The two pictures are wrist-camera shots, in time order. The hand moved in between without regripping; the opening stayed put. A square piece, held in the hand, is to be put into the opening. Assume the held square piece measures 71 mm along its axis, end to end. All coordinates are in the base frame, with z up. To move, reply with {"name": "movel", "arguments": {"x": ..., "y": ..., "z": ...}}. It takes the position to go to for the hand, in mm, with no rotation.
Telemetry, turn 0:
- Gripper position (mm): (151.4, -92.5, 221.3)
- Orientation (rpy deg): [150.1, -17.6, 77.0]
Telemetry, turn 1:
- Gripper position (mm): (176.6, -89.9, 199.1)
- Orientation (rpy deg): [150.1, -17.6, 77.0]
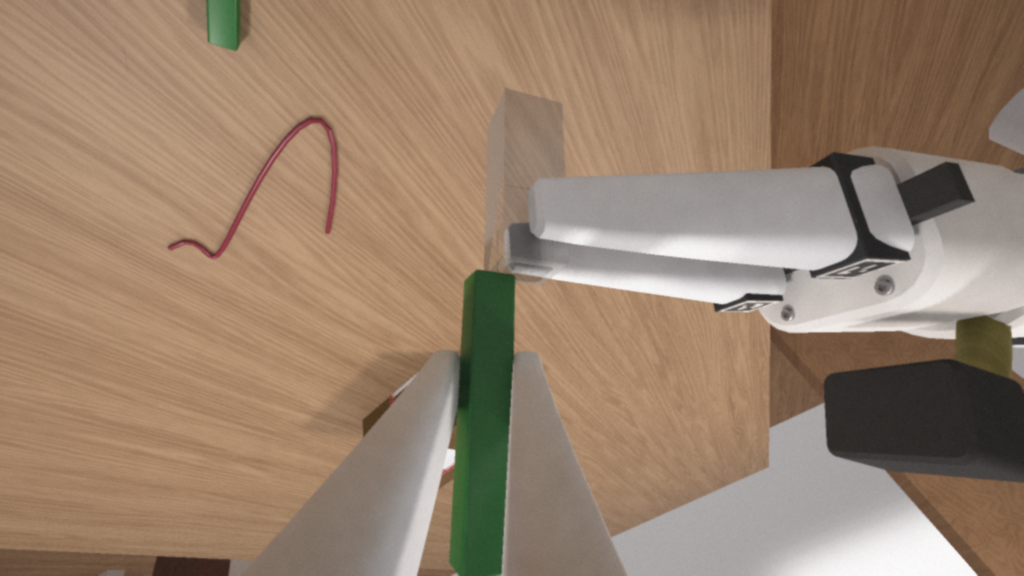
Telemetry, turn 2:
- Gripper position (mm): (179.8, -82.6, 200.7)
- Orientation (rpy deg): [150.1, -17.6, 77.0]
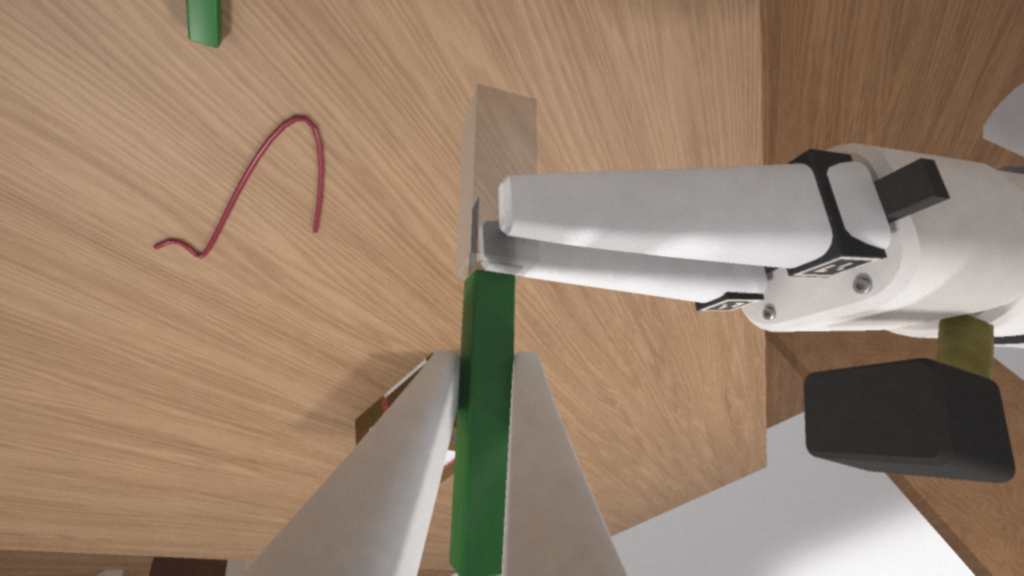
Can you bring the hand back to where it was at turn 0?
{"name": "movel", "arguments": {"x": 151.4, "y": -92.5, "z": 221.3}}
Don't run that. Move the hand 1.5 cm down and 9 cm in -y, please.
{"name": "movel", "arguments": {"x": 179.8, "y": -172.6, "z": 185.7}}
